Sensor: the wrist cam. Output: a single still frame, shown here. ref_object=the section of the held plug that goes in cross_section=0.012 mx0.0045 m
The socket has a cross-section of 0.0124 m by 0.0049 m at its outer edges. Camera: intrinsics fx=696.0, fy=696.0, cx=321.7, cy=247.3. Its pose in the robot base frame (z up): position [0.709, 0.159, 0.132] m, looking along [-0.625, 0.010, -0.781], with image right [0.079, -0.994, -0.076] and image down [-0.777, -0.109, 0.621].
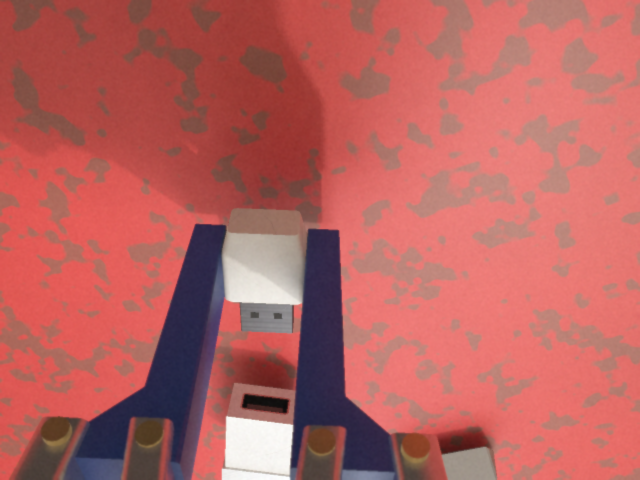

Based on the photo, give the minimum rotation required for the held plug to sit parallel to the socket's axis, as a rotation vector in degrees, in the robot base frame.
[0, 0, -4]
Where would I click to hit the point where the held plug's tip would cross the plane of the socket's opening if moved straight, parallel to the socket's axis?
x=260, y=418
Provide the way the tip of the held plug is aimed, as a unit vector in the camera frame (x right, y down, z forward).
[-0.03, 0.78, 0.63]
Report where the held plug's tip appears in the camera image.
x=267, y=326
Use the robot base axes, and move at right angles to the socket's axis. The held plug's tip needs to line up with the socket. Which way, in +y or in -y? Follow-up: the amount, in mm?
-y, 1 mm
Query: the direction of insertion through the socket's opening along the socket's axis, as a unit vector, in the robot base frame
[-1.00, 0.02, 0.00]
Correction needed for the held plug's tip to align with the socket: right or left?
right
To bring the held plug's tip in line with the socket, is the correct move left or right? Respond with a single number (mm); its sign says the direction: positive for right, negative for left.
1
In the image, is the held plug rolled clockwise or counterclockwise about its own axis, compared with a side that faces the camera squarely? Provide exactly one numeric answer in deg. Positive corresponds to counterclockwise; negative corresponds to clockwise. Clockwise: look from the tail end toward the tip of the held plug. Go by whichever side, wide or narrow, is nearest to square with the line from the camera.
-7
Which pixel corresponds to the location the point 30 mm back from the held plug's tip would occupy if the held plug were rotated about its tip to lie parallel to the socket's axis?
x=275, y=224
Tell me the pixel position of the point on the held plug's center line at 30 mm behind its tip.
x=264, y=223
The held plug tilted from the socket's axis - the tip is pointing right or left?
right
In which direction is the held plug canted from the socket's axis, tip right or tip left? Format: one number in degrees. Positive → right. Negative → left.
4
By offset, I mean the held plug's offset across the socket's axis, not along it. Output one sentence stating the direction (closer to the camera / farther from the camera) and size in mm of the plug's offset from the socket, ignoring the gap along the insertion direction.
The plug is 5 mm closer to the camera.
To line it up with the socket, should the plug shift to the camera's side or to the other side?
the other side
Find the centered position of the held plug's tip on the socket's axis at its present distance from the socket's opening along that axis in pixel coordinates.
x=273, y=311
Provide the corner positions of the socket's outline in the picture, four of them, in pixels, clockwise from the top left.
x=244, y=393, x=289, y=399, x=287, y=413, x=241, y=408
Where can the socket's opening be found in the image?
x=265, y=403
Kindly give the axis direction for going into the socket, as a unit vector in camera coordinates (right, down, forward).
[-0.10, 0.77, 0.63]
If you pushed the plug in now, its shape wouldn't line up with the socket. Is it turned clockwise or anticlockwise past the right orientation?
It's turned anticlockwise past it.
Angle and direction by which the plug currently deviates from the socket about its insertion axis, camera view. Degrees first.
3° counterclockwise
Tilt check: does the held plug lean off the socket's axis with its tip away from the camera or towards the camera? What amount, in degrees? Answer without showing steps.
0 deg
